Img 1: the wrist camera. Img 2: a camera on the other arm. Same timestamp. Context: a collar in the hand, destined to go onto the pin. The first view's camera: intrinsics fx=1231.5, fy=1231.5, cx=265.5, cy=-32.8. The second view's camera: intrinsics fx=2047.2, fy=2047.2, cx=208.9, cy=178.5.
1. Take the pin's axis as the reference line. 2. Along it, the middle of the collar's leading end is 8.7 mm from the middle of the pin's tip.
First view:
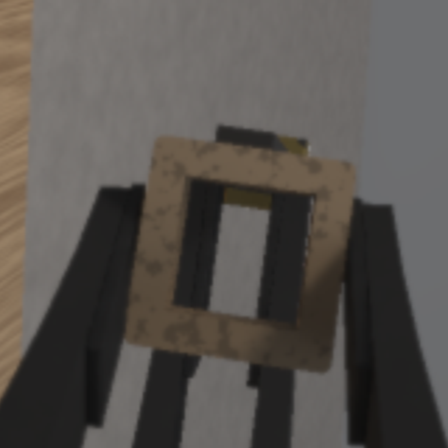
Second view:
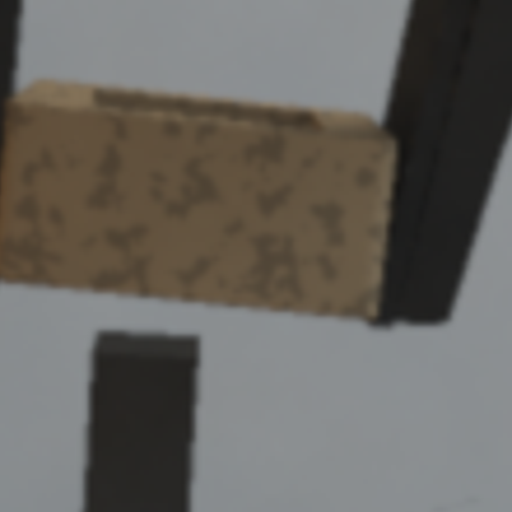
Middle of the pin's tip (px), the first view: (241,157)
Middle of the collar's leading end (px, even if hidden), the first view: (243,250)
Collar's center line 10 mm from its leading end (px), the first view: (241,251)
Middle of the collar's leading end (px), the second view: (185,272)
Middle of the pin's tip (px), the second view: (147,343)
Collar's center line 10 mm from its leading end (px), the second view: (199,144)
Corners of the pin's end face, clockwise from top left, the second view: (97,329), (200,336), (199,358), (91,352)
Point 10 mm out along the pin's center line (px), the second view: (154,227)
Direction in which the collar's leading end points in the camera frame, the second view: [-0.11, 0.99, 0.11]
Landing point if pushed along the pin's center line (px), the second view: (178,382)
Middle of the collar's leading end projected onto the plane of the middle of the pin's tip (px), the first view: (247,248)

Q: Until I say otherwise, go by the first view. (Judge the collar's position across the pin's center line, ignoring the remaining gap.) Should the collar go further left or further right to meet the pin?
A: left

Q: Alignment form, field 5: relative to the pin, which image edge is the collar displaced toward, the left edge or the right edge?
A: Right edge

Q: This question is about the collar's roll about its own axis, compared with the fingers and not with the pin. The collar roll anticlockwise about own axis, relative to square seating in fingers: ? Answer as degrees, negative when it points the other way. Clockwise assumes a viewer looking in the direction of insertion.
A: -4

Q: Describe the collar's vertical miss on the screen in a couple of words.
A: Too far down

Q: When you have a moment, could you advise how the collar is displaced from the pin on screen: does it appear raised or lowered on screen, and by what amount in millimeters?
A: Lowered, 13.6 mm

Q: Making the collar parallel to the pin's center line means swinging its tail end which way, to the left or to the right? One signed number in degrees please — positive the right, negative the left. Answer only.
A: -3

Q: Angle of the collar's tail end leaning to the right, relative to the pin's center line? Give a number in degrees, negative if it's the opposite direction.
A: 3

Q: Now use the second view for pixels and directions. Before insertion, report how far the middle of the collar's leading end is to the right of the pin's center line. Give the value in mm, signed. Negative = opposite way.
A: 2.7

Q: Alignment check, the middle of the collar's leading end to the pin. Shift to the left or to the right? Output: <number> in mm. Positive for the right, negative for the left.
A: -2.7
